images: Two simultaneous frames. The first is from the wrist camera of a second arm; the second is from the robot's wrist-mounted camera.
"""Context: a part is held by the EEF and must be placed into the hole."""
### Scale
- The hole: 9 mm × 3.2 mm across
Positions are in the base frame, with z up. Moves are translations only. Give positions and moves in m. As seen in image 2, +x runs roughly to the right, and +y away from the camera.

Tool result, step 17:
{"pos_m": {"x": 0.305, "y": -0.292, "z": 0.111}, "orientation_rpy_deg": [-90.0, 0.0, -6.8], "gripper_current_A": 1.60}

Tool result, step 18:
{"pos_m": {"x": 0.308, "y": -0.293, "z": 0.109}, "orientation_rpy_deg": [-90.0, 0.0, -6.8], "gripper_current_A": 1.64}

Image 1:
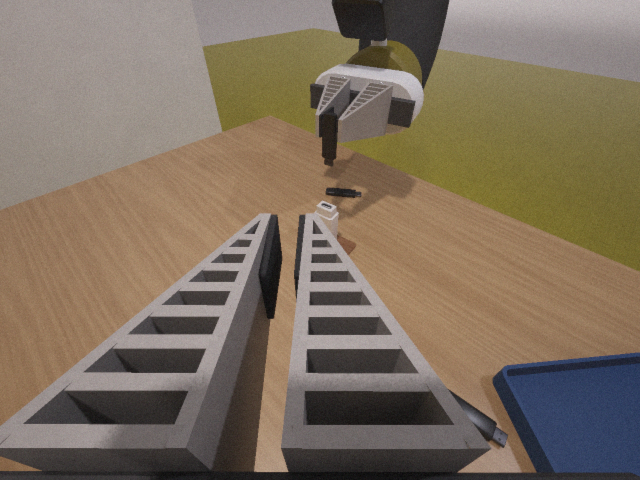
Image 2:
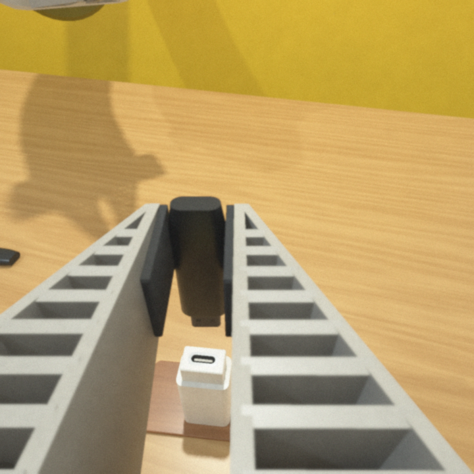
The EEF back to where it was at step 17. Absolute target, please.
{"x": 0.305, "y": -0.292, "z": 0.111}

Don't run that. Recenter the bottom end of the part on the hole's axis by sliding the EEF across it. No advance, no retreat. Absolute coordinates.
{"x": 0.306, "y": -0.283, "z": 0.109}
